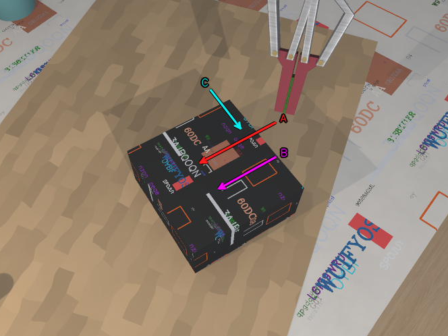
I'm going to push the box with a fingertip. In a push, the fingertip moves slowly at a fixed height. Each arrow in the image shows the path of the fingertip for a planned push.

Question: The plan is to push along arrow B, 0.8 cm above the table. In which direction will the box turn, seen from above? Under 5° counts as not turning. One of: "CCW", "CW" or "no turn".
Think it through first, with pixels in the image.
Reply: The push goes from [275, 157] to [219, 188].
In the image, it goes mostly left.
The center of mass is at [213, 183]. Projected to the push's height, it's at [213, 192].
The push's line passes through the center of mass.
Pushing left, through the center of mass, slides it with almost no turn.
Answer: no turn
